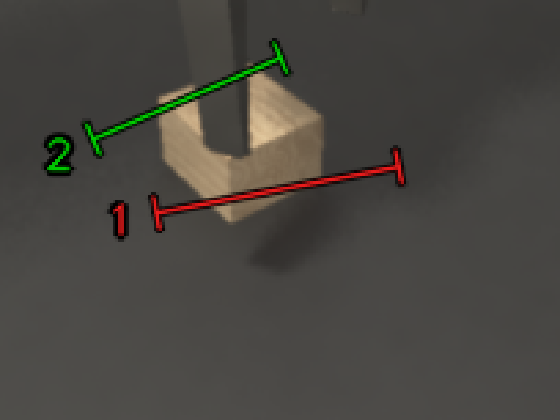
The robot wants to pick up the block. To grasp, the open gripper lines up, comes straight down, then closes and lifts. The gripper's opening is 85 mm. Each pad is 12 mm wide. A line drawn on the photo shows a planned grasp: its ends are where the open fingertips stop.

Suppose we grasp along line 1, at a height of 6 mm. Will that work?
No
